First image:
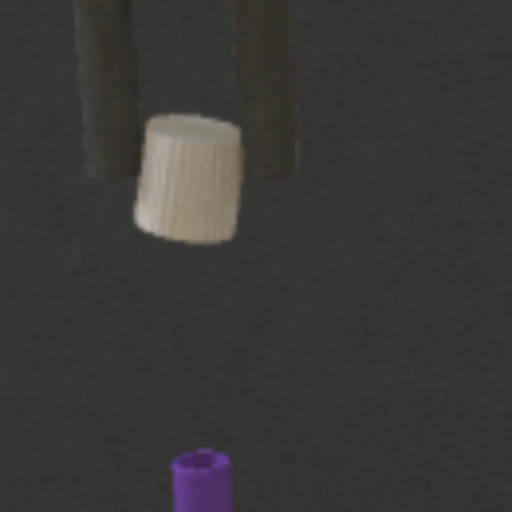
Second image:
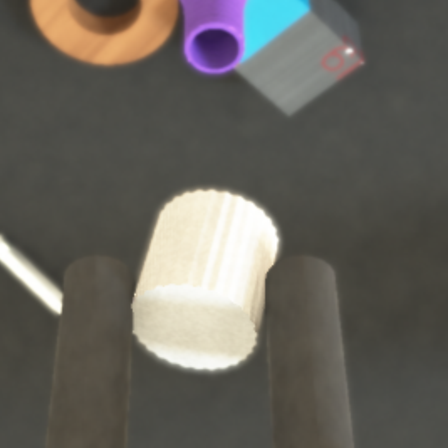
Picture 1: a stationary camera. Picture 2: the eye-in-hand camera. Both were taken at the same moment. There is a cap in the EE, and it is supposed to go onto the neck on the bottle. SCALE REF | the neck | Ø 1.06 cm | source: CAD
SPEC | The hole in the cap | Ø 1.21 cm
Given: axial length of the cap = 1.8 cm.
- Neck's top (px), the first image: [200, 461]
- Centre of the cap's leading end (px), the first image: [184, 226]
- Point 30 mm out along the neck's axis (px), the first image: [189, 307]
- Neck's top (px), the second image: [214, 49]
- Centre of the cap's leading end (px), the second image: [217, 234]
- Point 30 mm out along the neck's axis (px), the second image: [216, 163]
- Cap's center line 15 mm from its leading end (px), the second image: [196, 311]
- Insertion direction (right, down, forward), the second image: [0.00, -0.74, 0.68]
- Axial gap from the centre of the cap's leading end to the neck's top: 45.4 mm
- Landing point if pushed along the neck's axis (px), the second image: [214, 51]
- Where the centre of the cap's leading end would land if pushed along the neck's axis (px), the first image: [201, 460]

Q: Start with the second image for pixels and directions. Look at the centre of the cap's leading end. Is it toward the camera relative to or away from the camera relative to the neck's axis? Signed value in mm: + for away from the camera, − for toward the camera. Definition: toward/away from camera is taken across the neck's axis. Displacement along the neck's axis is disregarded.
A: 0.5

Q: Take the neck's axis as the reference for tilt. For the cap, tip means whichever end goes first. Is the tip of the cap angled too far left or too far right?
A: Too far right

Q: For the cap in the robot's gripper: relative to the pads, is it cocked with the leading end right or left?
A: Right

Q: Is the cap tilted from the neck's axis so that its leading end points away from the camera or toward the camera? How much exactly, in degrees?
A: Toward, 1°

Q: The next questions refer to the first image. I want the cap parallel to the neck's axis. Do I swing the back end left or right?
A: Left

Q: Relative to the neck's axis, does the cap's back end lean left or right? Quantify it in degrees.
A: Right, 11°
